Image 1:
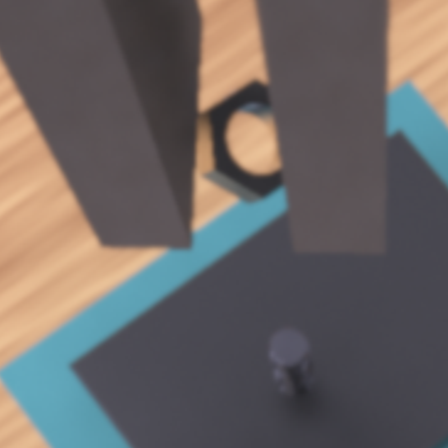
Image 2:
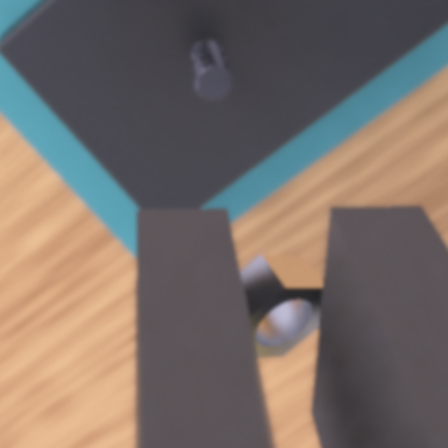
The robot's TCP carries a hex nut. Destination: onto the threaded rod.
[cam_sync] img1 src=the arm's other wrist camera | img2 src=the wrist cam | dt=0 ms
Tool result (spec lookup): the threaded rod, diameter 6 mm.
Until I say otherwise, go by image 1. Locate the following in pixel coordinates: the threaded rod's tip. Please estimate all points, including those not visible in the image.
[288, 346]
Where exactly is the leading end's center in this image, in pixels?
[243, 146]
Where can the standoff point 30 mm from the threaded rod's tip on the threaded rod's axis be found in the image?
[272, 269]
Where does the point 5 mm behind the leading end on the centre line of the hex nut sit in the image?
[259, 139]
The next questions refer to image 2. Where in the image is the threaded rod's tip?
[213, 84]
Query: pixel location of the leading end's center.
[259, 289]
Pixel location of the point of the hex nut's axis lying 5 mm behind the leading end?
[283, 323]
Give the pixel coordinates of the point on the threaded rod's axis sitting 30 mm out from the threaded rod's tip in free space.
[229, 150]
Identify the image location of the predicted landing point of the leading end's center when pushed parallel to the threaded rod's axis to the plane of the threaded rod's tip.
[214, 94]
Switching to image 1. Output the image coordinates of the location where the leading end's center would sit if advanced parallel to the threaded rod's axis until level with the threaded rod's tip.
[288, 356]
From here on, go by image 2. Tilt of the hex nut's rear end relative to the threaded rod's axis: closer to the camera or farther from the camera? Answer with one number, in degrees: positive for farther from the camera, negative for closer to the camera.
24
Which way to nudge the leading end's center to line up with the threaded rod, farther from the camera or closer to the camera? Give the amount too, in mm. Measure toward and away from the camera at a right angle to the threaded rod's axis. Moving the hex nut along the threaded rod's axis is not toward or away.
Closer, 2 mm
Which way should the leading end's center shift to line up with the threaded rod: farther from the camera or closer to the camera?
Closer
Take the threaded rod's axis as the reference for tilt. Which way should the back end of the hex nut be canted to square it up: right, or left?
It should be canted left.
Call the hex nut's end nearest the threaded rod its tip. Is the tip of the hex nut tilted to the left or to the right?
The tip is tilted to the left.
